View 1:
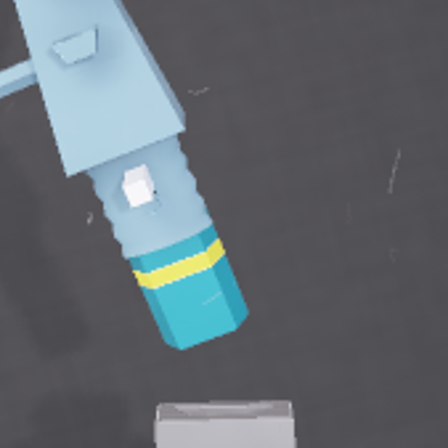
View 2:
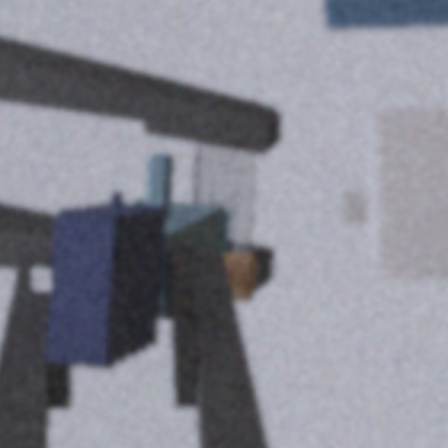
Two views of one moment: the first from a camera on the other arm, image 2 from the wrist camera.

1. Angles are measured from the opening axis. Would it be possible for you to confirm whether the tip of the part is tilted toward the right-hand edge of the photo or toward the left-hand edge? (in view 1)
It is tilted toward the right-hand edge.
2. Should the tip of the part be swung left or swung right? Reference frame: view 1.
It should be swung left.
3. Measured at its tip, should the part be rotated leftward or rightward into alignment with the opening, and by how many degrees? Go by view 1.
Leftward, 19°
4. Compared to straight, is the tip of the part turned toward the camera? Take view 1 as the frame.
No
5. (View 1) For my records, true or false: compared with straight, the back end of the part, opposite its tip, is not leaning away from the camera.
True
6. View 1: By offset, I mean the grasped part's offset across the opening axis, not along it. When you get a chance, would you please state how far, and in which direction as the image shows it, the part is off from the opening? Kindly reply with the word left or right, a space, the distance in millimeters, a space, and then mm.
left 1.8 mm
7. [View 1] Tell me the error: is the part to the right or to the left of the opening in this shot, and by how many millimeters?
To the left, 1.8 millimeters
